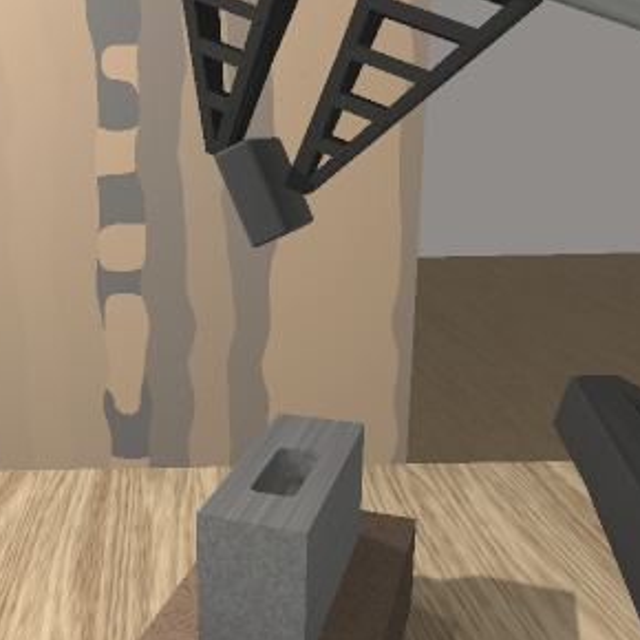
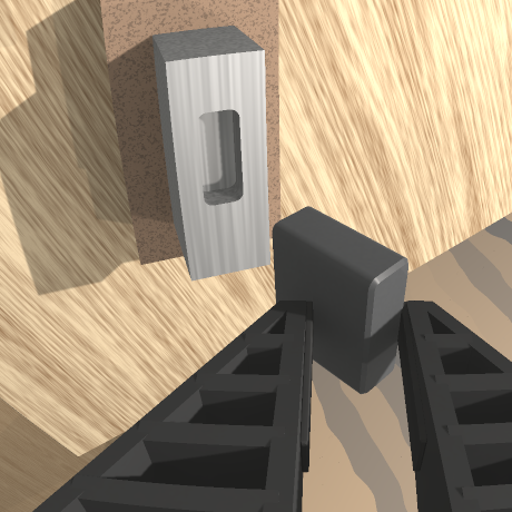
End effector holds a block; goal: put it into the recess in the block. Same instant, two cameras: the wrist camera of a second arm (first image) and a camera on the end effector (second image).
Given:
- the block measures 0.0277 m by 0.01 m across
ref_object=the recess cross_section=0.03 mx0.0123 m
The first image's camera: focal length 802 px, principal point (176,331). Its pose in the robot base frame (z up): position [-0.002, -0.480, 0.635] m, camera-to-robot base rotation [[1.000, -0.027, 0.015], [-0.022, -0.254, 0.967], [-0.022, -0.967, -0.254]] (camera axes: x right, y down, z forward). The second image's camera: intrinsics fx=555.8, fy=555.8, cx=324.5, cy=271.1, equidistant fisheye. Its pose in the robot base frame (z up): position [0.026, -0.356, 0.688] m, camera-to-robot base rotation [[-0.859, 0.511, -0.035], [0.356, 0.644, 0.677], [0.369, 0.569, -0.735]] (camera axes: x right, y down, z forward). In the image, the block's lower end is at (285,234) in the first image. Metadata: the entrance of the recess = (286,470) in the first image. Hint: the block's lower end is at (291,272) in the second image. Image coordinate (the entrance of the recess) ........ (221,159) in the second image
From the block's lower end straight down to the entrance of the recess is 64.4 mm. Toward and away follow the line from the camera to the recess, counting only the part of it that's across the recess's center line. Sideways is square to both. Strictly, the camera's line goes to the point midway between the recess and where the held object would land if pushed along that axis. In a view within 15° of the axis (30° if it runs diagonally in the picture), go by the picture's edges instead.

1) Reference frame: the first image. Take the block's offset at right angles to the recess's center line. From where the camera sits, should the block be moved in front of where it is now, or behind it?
behind
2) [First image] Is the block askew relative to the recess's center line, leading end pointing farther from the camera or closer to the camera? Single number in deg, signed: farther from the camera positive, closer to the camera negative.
-7
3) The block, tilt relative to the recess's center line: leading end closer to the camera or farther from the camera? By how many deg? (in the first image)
Closer, 7°
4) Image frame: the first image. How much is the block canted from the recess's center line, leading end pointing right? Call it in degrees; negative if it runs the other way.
23
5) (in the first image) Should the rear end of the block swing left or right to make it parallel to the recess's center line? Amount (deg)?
Right, 23°
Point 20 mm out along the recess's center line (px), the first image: (287,400)
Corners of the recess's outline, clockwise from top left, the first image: (279,446), (321,452), (294,497), (247,490)
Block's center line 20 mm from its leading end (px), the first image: (253,158)
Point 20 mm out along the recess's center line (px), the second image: (237,189)
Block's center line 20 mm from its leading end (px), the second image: (371,323)
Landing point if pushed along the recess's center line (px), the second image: (219,144)
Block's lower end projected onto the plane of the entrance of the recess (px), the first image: (282,477)
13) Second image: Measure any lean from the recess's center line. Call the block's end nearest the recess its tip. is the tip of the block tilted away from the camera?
no
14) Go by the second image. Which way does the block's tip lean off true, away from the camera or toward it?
Toward
